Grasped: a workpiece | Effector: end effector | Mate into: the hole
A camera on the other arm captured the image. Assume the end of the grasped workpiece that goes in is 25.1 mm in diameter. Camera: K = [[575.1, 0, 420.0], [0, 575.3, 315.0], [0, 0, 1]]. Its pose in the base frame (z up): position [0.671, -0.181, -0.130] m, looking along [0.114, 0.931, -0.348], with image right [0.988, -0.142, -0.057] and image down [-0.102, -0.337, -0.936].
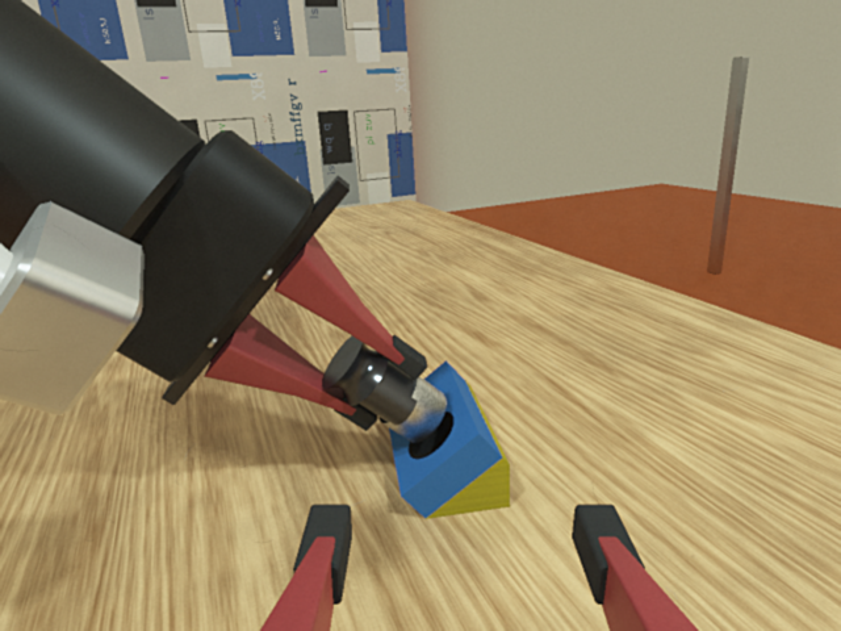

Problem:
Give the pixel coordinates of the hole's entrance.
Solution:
(430, 434)

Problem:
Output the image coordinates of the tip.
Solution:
(427, 417)

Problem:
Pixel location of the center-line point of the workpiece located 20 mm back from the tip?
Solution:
(392, 394)

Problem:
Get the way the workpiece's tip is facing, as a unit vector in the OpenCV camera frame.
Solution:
[0.75, 0.57, 0.35]

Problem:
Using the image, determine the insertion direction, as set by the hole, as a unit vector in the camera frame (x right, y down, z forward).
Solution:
[0.64, 0.69, 0.35]

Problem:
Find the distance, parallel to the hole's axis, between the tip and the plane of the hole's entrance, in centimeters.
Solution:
0.45 cm

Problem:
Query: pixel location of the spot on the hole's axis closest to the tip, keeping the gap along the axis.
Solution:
(424, 428)

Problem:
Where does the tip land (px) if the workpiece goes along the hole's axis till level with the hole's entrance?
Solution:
(434, 424)

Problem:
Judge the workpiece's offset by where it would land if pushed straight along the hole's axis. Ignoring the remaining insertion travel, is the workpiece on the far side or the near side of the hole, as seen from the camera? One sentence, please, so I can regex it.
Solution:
It is on the far side.

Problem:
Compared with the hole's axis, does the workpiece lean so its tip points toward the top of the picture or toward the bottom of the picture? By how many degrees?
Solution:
Up, 9°

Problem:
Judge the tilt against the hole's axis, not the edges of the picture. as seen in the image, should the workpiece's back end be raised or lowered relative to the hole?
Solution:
it should be raised.

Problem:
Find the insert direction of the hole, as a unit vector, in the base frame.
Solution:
[0.60, 0.00, -0.80]

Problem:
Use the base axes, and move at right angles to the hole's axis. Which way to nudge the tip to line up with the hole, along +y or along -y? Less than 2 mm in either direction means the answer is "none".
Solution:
-y

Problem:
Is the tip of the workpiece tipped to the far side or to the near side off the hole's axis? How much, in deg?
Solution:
Near side, 1°

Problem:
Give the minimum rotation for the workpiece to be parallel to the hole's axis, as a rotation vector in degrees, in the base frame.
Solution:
[-1, 9, -1]

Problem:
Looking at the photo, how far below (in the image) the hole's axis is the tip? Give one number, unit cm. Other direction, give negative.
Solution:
-0.42

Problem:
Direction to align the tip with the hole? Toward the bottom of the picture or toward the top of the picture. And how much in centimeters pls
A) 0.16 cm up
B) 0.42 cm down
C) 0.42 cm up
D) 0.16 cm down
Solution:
B
